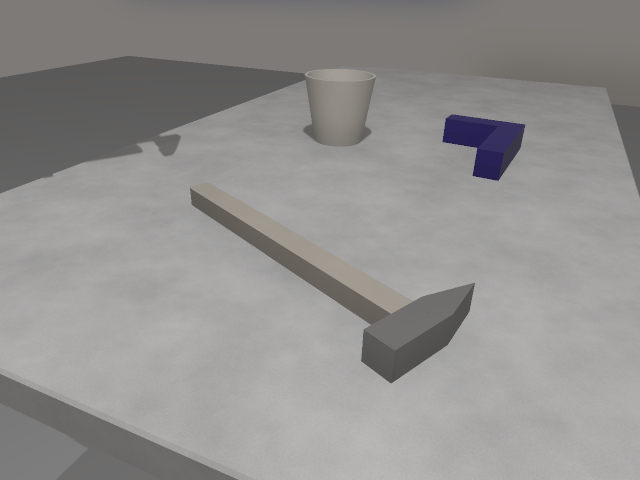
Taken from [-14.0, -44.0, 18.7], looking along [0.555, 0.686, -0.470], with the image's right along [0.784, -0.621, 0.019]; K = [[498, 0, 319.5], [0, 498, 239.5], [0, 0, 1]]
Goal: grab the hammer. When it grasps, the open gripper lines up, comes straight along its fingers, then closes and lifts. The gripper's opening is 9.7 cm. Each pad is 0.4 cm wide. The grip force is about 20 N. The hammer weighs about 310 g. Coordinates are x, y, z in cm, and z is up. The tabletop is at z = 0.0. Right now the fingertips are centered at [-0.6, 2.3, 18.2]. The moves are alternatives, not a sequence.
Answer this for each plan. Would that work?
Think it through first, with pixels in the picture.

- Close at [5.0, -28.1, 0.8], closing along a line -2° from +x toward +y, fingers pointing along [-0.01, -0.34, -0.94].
Open fingertips: [333, 346] and [450, 289]
Their height above the table: 0.8 cm
Way in: clear.
The fingers overlap it by 1.0 cm from their tips.
Width at the pads: 1.9 cm
Once gripped, the pads press on it head-on.
Weight: about 310 g
Center of mass: [391, 312]
The pads can hold that.
Answer: Yes.

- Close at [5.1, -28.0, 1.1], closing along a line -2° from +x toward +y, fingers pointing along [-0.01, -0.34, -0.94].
Open fingertips: [334, 339] and [451, 284]
Their height above the table: 1.1 cm
Way in: clear.
The fingers overlap it by 0.7 cm from their tips.
Width at the pads: 1.9 cm
Once gripped, the pads press on it head-on.
Weight: about 310 g
Center of mass: [391, 312]
The pads can hold that.
Answer: Yes.
